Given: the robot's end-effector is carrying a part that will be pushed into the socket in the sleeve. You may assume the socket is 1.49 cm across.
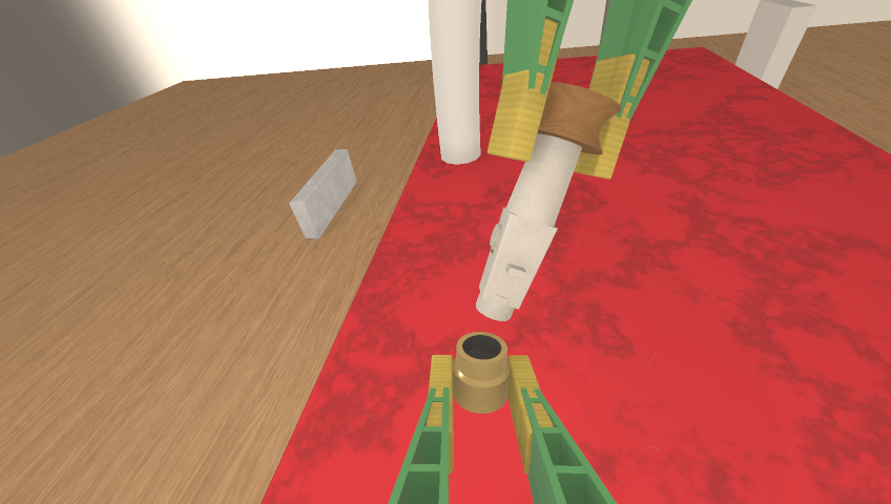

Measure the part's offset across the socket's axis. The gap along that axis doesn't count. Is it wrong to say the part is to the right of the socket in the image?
No
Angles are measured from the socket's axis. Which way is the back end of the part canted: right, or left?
It's canted right.
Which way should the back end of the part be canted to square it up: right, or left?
It should be canted left.
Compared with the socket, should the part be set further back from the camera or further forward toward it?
Further forward
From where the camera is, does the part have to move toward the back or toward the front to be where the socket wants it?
front
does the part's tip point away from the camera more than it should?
no
